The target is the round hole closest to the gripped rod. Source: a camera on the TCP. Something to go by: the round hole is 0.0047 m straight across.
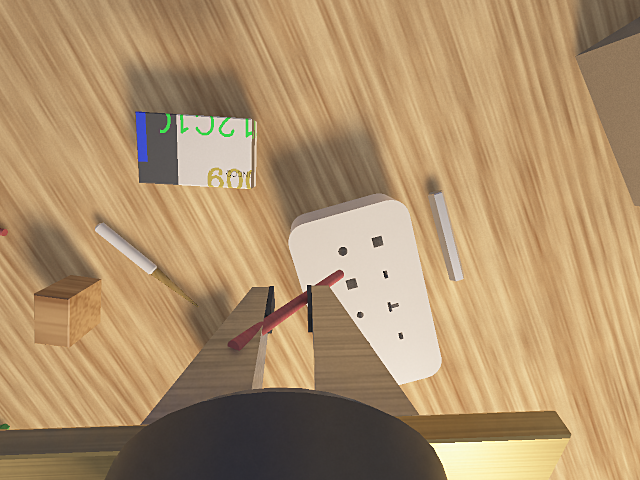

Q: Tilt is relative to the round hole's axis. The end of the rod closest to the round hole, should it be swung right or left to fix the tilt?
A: It should be swung left.
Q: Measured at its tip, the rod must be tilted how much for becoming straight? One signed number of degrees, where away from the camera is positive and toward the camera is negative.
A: -11°
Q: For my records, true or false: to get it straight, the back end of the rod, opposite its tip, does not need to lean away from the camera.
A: False
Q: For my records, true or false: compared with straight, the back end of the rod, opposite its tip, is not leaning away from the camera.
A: True
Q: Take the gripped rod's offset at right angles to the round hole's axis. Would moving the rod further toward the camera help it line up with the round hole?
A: Yes
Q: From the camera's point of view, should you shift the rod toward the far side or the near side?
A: The near side
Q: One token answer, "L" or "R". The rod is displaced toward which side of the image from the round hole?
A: L
